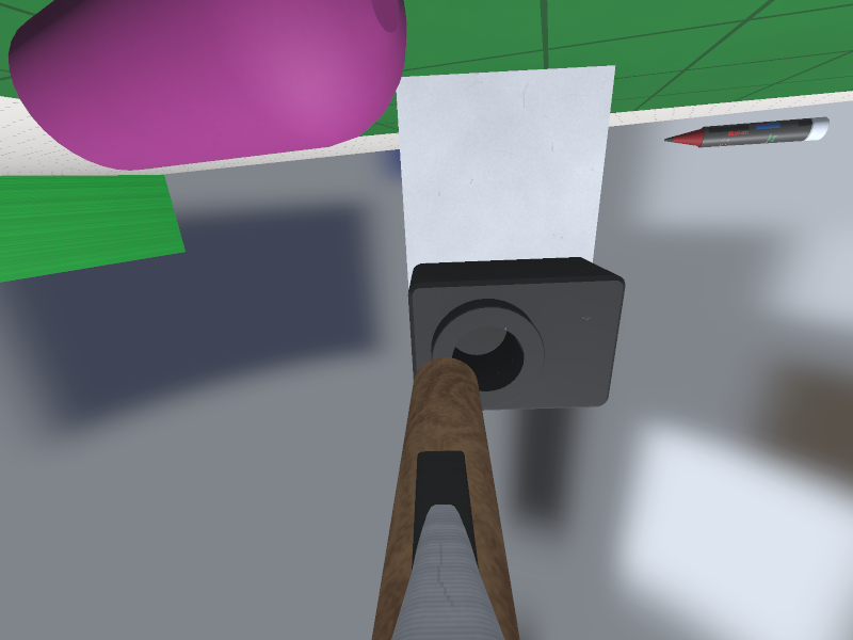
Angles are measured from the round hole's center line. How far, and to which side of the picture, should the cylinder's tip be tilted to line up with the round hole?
2.1° to the left

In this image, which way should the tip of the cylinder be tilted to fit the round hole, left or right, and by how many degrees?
Left, 2.1 degrees

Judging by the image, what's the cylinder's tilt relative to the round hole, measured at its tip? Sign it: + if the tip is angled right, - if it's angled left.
2.1°

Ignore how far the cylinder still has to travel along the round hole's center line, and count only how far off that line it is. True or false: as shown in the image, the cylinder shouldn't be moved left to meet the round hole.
True
